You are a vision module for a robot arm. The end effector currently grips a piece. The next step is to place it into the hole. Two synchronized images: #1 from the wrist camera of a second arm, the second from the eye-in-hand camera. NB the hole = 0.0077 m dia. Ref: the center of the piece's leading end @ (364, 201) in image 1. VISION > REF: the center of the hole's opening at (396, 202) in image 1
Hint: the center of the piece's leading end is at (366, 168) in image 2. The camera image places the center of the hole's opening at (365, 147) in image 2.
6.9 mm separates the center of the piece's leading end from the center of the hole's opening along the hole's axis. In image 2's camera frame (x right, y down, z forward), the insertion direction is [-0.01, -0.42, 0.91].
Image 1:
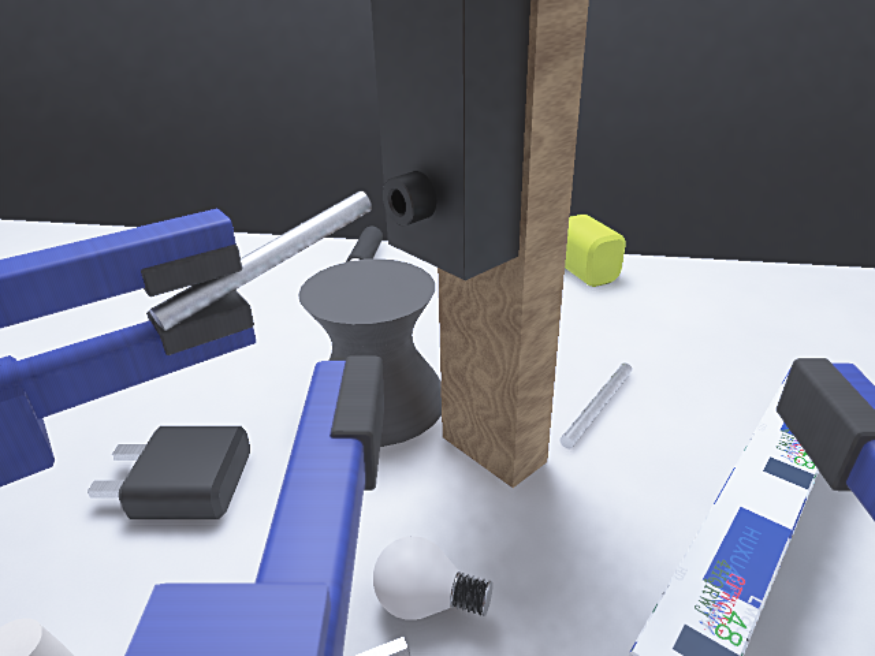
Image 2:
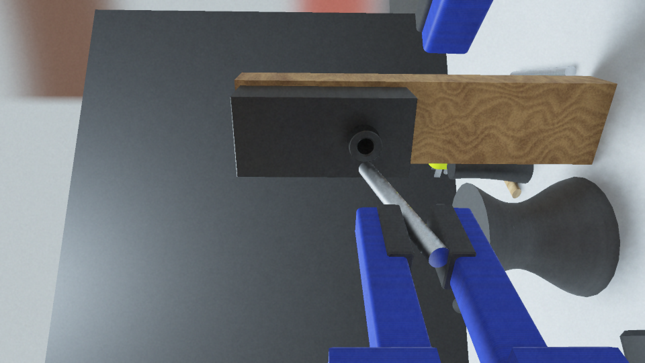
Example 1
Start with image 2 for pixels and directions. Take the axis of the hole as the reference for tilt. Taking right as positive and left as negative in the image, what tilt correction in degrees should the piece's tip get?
11°
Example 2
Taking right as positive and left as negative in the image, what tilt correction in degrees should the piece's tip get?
11°
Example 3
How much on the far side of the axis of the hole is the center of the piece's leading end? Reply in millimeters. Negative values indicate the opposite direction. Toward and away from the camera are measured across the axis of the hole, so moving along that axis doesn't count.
7
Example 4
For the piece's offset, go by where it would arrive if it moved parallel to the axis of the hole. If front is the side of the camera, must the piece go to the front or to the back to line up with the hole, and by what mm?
To the front, 7 mm.
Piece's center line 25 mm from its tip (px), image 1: (299, 238)
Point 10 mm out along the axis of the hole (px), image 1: (371, 211)
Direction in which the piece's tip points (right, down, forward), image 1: [0.71, -0.53, 0.47]
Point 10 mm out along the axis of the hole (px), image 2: (368, 154)
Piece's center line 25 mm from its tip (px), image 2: (385, 191)
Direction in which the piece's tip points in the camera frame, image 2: [-0.21, -0.40, 0.89]
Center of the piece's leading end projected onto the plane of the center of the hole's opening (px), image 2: (364, 162)
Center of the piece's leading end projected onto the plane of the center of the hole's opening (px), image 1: (381, 195)
